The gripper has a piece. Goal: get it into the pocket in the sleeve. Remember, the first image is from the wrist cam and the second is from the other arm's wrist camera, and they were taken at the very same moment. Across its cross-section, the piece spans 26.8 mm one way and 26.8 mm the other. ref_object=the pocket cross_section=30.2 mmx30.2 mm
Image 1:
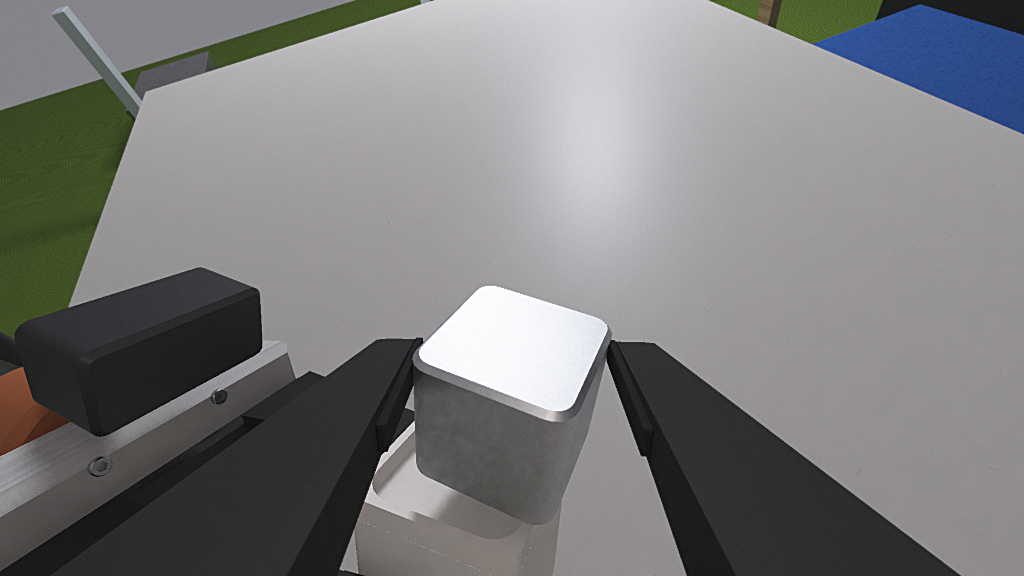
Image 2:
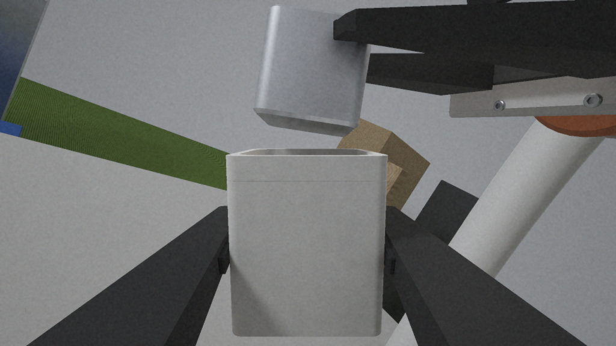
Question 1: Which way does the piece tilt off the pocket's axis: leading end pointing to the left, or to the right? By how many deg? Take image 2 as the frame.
9 degrees left

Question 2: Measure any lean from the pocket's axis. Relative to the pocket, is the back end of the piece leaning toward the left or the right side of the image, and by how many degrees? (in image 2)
Toward the right side, 9 degrees

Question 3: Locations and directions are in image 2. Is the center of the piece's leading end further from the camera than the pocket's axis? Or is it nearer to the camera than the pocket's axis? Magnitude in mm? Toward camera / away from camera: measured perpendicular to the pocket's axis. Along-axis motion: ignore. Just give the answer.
7.7 mm further

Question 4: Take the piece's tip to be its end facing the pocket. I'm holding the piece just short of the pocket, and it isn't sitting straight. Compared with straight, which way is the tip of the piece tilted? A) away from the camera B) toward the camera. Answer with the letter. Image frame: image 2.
B

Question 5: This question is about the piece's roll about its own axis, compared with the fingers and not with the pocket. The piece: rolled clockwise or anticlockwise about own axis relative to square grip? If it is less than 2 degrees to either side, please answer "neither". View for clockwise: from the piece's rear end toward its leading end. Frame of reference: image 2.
Clockwise
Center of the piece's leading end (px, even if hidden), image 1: (506, 445)
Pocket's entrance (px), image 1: (468, 462)
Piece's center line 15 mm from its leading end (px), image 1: (513, 388)
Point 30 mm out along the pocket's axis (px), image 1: (471, 329)
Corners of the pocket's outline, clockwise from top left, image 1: (440, 402), (561, 438), (510, 548), (359, 490)
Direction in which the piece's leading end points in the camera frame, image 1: [-0.08, 0.84, 0.54]
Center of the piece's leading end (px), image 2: (305, 126)
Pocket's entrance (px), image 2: (306, 151)
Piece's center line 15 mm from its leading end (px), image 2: (314, 73)
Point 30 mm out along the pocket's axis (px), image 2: (306, 29)
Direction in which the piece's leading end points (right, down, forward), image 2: [-0.15, 0.99, 0.03]
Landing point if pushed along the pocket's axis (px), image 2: (305, 150)
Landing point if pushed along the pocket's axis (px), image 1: (504, 473)

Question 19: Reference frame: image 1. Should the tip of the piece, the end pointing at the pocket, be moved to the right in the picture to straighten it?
Yes
